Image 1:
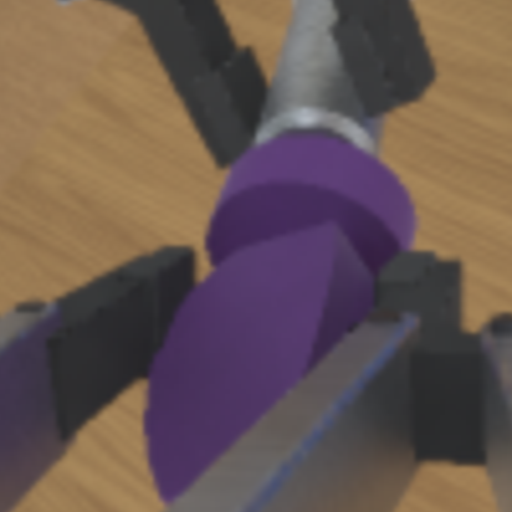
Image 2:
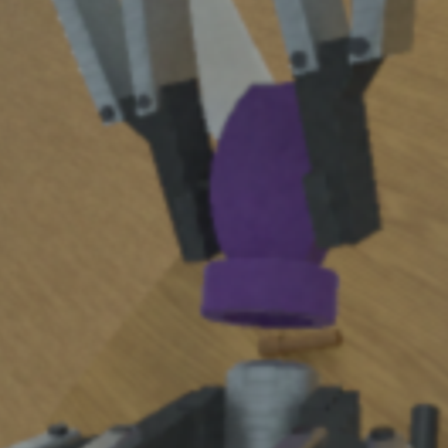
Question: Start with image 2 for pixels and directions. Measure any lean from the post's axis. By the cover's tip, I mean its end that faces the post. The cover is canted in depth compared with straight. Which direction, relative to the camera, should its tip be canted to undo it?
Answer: Toward the camera
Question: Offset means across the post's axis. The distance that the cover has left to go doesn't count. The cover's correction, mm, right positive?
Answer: 2 mm
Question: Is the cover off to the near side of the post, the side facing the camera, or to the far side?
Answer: far
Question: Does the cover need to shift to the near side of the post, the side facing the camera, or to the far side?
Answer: near
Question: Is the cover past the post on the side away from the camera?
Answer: Yes
